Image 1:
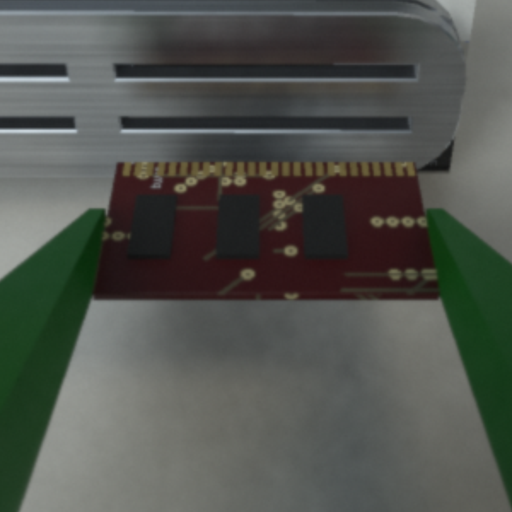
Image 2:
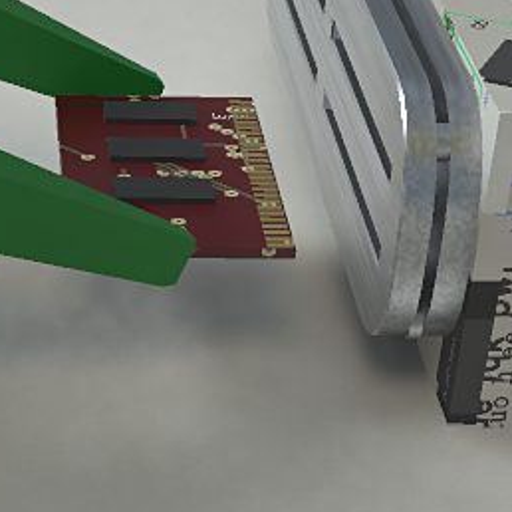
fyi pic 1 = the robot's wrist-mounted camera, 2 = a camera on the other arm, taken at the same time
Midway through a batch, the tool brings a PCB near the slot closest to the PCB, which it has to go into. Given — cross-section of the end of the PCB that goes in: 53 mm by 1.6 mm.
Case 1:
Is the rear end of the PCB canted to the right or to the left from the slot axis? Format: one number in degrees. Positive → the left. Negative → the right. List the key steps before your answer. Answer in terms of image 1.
Leading end at (266, 164)
30 mm back along its center line: (266, 289)
If it were straight, that would be at (265, 289)
The difference has a component of 0.5 px to the right
At about 6.49 px/mm, that's 0.5 / 6.49 = 0.1 mm
Its rear end leans asin(0.1 / 30) = 0° that way
Answer: 0

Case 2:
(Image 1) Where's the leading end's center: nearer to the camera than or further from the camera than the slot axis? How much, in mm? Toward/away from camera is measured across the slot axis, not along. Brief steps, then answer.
Image 1: leading end at (266, 164), slot at (266, 124)
Image 2: leading end at (272, 172), slot at (349, 172)
Let g be the gap along the axis, d the offset away from image 1's camera, and s the offset to the right in image 1
s ≈ 0.0 mm
In image 1 it looks 7.1 mm out along the axis: 0.61 g + 0.79 d = 7.1
In image 2 it looks 11.3 mm out along the axis: 0.98 g + 0.08 d - 0.17 s = 11.3
Solving: g = 11.5 mm, d = 0.1 mm
Answer: 0.1 mm further

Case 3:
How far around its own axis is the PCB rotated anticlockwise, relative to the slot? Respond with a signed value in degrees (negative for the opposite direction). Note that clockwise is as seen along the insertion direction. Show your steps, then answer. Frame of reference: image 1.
Across its leading end, its midline runs from (121, 164) to (410, 164)
Matched to the slot, that would run from (121, 164) to (410, 164)
So it's rolled about 0°
Answer: 0
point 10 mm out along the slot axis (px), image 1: (266, 158)
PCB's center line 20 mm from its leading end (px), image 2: (139, 170)
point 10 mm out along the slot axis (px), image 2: (282, 171)
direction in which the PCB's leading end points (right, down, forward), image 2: [1.00, 0.01, 0.02]
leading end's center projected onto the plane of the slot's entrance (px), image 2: (349, 174)
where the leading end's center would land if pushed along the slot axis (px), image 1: (266, 125)
